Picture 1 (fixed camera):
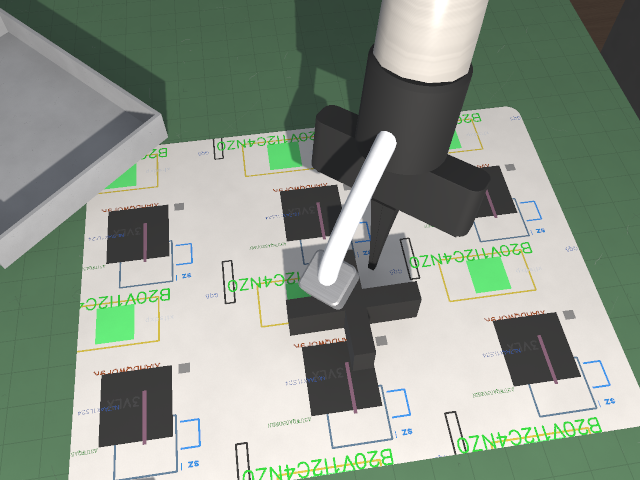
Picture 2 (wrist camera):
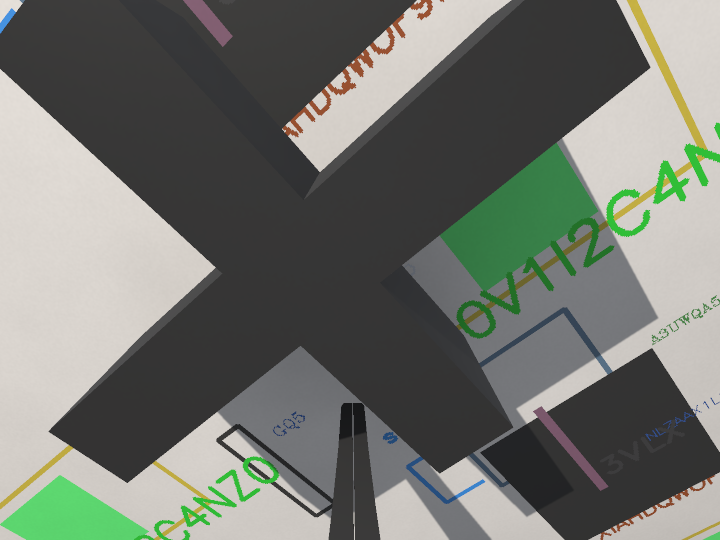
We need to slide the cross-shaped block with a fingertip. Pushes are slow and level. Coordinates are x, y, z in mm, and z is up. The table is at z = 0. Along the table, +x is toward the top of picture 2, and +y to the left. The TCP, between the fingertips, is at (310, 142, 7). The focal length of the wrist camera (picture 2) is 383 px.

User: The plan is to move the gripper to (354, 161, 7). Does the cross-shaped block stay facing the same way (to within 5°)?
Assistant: No.

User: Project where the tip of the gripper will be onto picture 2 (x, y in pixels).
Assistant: (260, 246)

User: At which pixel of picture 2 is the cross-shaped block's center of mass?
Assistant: (311, 246)

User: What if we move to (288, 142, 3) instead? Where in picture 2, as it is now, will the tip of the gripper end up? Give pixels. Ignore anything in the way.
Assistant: (353, 462)
